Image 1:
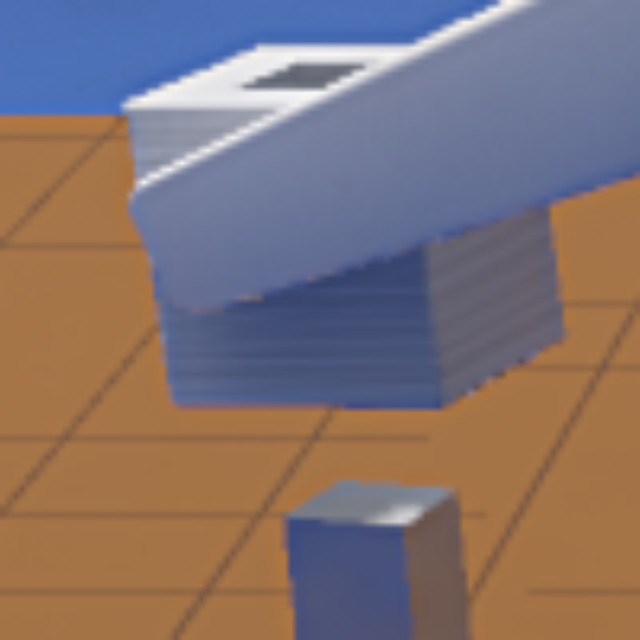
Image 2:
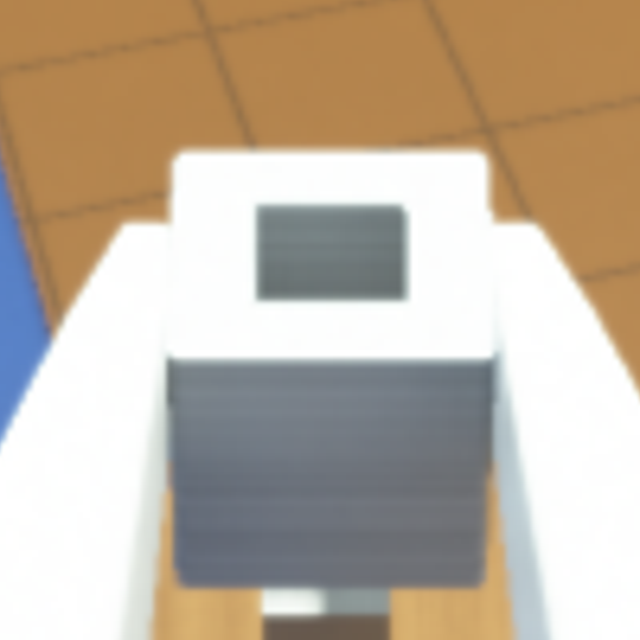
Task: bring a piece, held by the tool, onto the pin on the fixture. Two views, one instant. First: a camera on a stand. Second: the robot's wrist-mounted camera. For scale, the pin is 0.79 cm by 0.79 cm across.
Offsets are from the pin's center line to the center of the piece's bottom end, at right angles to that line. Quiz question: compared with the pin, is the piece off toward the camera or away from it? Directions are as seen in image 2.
Toward it

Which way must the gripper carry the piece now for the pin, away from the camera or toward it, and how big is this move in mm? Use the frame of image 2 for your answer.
Away from the camera, 1 mm.

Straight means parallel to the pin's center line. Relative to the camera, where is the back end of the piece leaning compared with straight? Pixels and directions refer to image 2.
Away from the camera

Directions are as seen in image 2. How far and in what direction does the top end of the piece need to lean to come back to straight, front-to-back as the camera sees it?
3° toward the camera

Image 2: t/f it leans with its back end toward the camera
false
